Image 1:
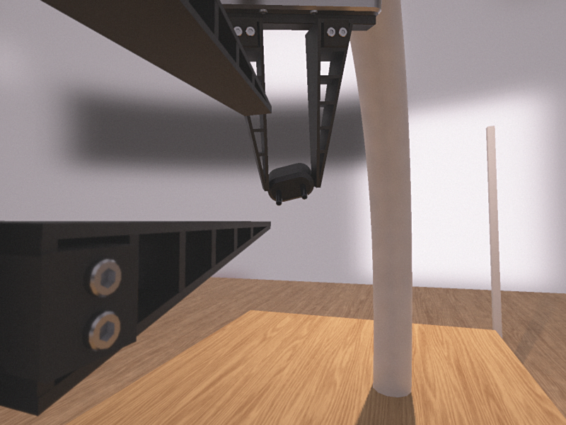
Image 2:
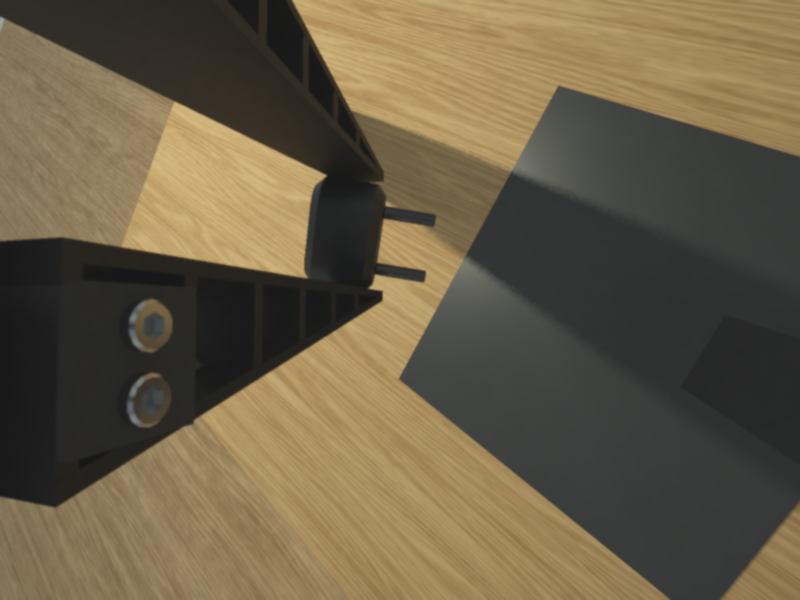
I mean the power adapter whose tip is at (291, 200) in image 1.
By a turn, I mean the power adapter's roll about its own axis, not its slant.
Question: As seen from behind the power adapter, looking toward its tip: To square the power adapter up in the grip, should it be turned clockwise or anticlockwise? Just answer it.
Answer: Anticlockwise
